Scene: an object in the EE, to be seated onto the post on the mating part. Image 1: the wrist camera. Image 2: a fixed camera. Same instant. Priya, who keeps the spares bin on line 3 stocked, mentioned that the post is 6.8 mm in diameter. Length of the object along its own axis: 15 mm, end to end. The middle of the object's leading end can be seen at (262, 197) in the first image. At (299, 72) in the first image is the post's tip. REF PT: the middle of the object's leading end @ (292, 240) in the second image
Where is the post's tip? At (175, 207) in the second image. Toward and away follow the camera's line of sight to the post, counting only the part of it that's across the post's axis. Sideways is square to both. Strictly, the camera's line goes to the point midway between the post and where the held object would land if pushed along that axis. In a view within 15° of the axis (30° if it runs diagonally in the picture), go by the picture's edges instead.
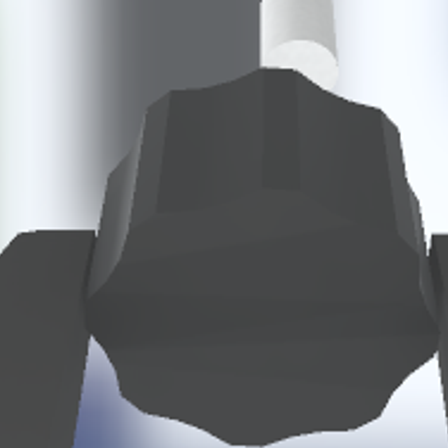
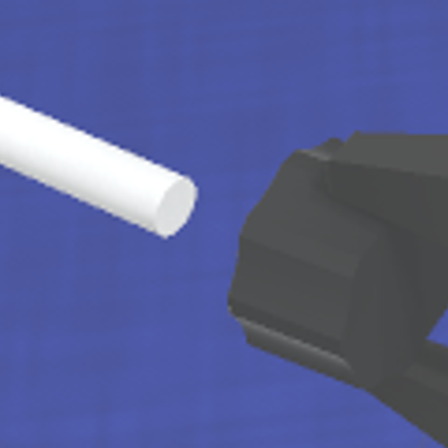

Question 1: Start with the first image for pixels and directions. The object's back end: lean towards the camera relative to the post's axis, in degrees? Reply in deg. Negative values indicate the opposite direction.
+3
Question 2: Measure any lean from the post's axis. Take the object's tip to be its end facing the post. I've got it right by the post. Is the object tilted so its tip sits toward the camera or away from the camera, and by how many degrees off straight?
Tip away from the camera, 3°
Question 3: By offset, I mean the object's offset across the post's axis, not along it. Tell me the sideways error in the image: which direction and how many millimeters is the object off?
Left, 3.2 mm
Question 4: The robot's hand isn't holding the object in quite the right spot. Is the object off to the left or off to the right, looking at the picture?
It's off to the left.
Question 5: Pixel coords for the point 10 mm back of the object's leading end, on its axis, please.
(261, 284)
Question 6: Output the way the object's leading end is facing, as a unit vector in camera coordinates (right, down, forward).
[0.04, -0.60, 0.80]
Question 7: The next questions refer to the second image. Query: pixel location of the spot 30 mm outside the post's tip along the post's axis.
(394, 304)
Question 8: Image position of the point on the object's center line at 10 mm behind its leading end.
(370, 270)
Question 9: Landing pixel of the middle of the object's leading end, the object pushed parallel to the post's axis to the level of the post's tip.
(171, 187)
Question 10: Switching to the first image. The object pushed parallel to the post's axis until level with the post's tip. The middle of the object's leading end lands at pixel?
(263, 73)
